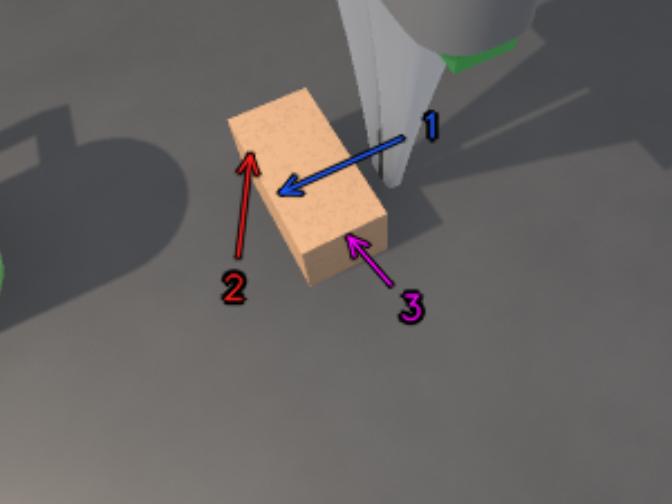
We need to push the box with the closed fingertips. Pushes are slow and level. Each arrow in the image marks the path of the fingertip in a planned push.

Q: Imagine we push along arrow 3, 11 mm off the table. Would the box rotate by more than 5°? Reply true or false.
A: false
